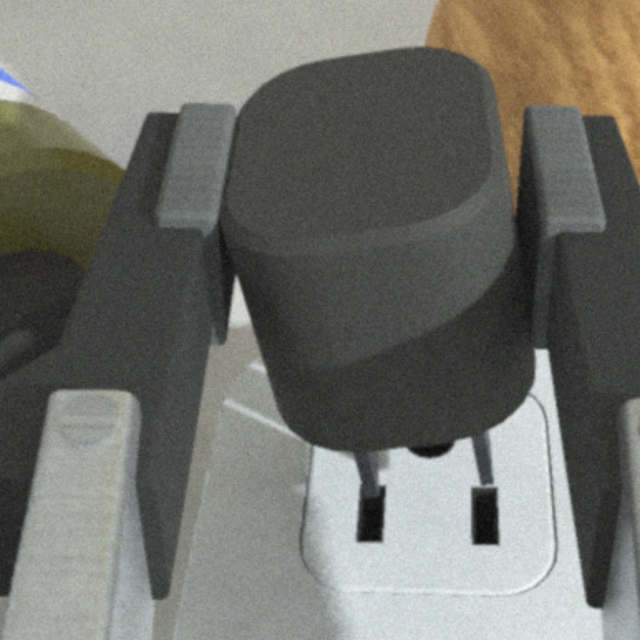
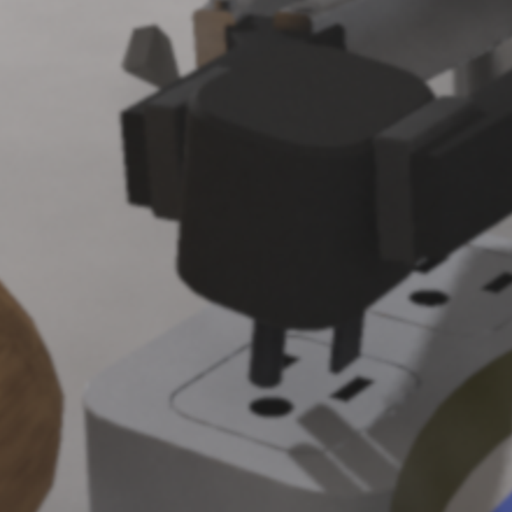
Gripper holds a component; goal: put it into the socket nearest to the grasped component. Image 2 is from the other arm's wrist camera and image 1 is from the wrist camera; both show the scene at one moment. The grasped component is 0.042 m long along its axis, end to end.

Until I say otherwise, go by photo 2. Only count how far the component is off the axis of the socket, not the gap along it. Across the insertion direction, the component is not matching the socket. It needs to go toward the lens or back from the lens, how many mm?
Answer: Back from the lens, 1.5 mm.
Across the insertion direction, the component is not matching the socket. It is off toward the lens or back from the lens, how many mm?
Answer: Toward the lens, 1.5 mm.
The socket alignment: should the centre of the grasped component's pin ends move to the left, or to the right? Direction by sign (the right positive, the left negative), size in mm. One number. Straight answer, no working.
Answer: 1.1
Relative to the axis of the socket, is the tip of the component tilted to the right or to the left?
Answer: left
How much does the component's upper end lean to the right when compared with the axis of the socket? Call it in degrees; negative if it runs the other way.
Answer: 6
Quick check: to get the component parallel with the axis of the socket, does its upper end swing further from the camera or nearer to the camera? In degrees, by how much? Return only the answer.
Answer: 5 deg further
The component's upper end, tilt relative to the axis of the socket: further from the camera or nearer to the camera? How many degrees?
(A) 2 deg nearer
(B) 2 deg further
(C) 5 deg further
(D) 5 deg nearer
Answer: D
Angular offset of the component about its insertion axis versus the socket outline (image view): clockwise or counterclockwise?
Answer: counterclockwise
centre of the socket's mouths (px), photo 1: (428, 477)
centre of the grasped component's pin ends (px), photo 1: (427, 435)
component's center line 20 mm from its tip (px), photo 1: (398, 304)
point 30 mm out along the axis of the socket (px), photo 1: (420, 280)
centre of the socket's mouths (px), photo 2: (294, 391)
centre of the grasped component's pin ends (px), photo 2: (286, 364)
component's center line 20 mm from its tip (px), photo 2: (299, 240)
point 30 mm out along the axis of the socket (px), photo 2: (291, 196)
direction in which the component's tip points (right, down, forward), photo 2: [-0.03, 0.92, 0.40]
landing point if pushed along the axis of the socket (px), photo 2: (287, 395)
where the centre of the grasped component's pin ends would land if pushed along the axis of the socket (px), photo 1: (429, 464)
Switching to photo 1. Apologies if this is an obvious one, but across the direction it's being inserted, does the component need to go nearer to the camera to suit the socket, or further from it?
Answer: nearer
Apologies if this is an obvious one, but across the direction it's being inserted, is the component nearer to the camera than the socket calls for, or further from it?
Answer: further
